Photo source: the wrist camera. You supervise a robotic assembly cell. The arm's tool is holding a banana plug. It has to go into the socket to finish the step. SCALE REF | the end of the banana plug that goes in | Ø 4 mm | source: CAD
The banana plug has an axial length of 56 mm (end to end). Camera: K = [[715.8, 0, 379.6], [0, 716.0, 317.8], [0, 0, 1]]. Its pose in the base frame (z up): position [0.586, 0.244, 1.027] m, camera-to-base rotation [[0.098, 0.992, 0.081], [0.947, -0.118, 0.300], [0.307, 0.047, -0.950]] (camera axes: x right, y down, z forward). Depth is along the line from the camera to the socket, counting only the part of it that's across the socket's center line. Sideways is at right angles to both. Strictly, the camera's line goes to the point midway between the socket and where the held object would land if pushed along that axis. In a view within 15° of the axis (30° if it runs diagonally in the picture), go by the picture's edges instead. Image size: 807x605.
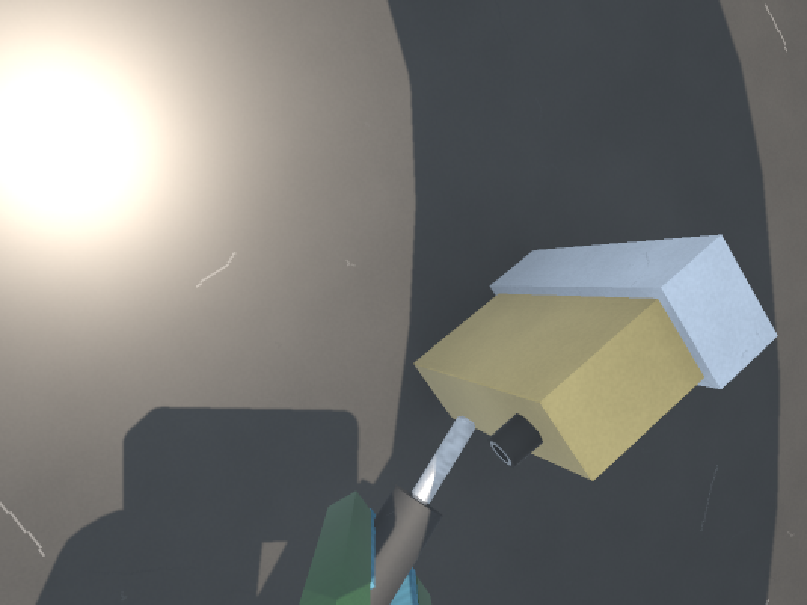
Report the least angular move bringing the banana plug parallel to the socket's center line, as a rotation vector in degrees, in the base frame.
[-1, 0, -20]
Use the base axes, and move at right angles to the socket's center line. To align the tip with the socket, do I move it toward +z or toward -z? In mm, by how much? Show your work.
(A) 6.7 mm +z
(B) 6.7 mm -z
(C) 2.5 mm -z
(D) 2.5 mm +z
Move toward the bottom of the picture ≈ 9.0 mm, along [0.78, 0.45, 0.44]
Move away from the viewer ≈ 7.2 mm, along [0.38, 0.22, -0.90]
z: 9.0 × 0.44 + 7.2 × -0.9 = -2.5 mm
So: C
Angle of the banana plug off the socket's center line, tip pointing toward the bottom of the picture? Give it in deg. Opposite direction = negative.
-17
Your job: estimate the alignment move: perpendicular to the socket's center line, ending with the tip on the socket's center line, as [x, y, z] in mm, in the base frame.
[9.7, 5.7, -2.6]
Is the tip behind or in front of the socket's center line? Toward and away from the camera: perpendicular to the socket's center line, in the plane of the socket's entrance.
in front
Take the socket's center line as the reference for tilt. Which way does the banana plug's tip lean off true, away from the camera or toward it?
Toward
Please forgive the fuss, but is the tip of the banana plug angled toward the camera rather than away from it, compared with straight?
Yes
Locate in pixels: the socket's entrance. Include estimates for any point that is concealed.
(500, 453)
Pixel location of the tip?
(468, 419)
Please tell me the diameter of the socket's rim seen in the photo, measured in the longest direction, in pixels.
23 px
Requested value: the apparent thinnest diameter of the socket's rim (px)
5 px
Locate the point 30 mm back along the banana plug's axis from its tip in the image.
(385, 555)
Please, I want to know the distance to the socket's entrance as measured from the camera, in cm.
14.8 cm
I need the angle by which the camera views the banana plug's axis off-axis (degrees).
86°
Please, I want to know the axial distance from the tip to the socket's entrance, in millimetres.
2.2 mm
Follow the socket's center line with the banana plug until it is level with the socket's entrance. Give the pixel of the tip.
(476, 412)
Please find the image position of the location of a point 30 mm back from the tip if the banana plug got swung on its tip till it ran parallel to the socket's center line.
(347, 523)
